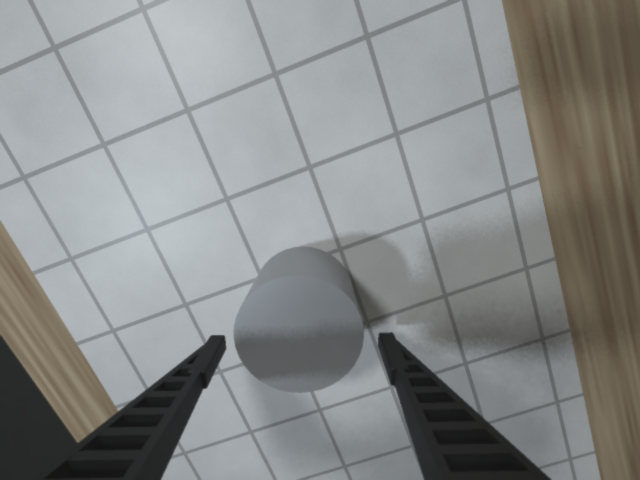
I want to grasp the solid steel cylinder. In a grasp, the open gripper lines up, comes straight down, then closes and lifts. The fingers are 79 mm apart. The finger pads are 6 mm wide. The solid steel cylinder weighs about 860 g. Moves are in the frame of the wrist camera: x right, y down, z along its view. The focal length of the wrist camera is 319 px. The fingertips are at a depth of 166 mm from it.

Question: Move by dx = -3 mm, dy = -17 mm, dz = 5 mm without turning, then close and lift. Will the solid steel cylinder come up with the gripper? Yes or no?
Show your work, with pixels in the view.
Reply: Open fingertips: [224, 307] and [371, 304]
Their height above the table: 10 mm
Way in: clear.
The fingers overlap it by 36 mm from their tips.
Width at the pads: 55 mm
Once gripped, the pads press on it head-on.
Weight: about 860 g
Center of mass: [301, 312], 3 mm horizontally from the middle of where it's gripped
The pads can hold that.
Answer: Yes

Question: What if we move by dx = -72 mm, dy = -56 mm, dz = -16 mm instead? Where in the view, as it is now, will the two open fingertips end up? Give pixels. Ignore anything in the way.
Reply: [63, 233] and [231, 230]
